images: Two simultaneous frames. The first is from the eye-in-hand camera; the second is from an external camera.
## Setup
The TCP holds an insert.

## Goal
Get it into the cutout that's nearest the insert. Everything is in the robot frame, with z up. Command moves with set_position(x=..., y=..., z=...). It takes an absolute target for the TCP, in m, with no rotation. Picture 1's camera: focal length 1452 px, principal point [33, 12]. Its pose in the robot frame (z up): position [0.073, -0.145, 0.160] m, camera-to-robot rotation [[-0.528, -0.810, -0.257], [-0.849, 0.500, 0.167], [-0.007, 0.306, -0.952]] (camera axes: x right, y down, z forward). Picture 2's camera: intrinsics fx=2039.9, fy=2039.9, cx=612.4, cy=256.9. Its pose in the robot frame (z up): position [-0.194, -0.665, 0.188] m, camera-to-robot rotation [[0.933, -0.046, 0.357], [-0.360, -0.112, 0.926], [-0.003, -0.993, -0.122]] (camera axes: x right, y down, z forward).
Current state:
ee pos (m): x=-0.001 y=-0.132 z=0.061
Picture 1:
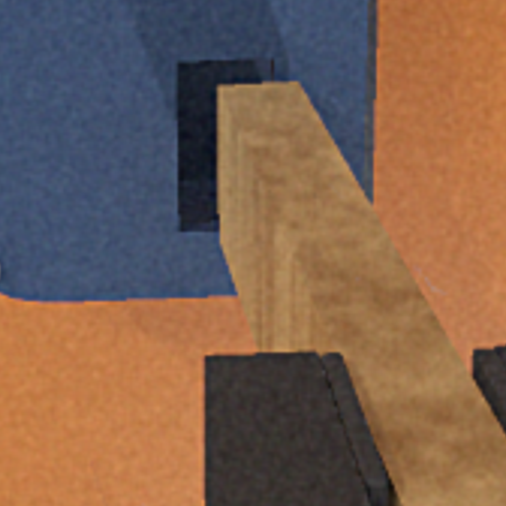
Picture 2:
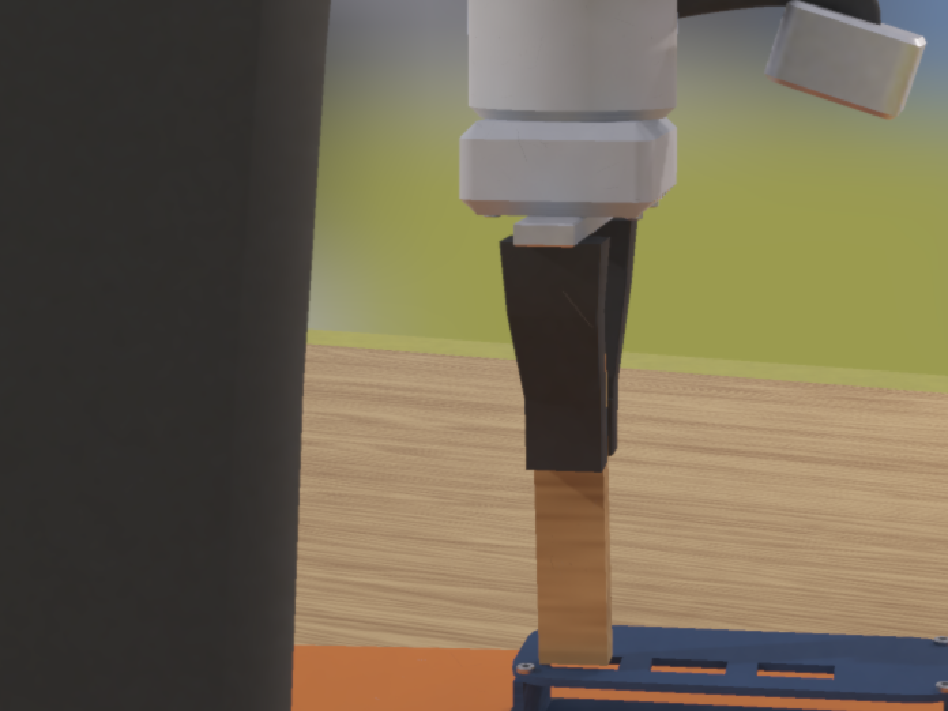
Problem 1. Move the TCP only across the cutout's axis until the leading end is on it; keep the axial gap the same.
set_position(x=0.002, y=-0.130, z=0.061)
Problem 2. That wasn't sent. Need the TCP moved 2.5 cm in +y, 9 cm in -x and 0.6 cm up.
set_position(x=-0.091, y=-0.107, z=0.067)
